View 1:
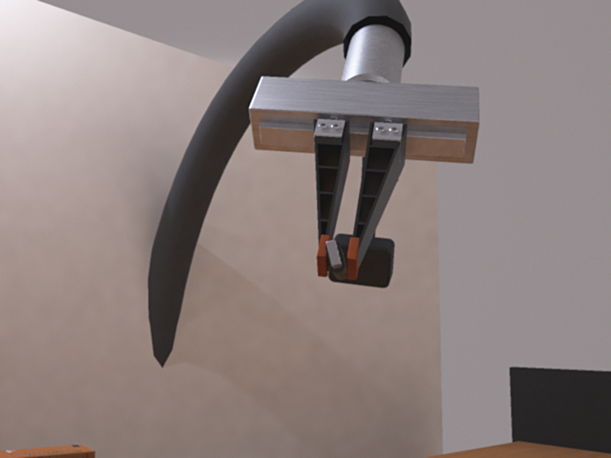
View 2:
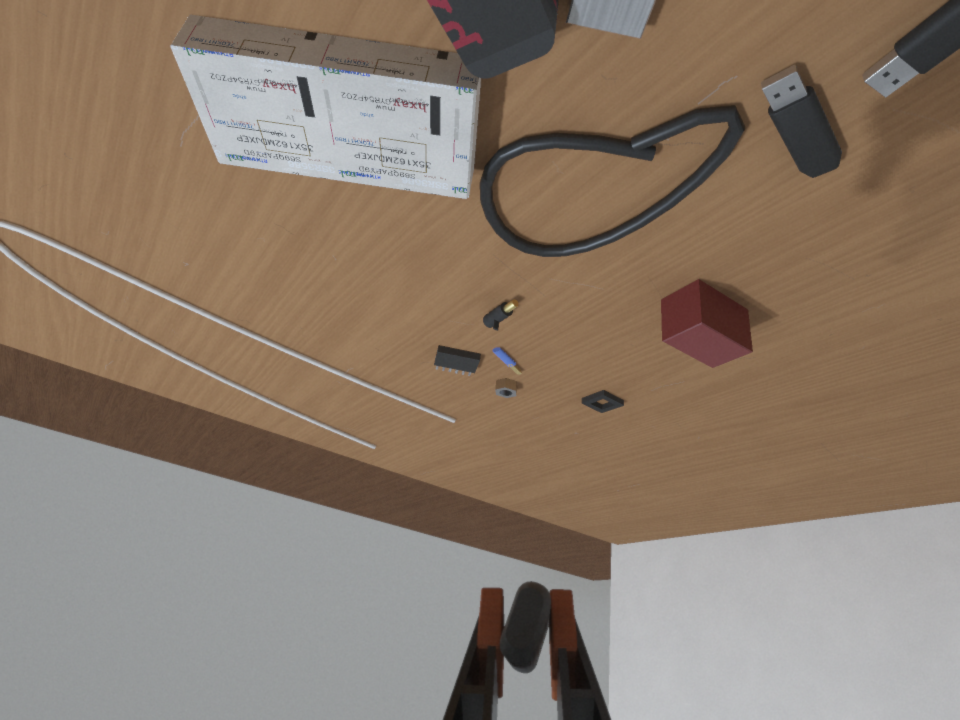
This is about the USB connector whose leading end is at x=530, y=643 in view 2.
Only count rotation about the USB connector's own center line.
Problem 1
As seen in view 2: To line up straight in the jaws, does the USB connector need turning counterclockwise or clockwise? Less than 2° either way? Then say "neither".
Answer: Counterclockwise
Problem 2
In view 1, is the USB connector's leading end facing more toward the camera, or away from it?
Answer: Toward
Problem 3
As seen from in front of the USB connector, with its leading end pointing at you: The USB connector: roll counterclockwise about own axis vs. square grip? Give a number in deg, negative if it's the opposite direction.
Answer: +20
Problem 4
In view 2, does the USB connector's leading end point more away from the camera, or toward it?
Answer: Away
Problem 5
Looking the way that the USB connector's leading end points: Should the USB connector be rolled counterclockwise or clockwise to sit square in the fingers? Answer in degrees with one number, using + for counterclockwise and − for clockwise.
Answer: +20
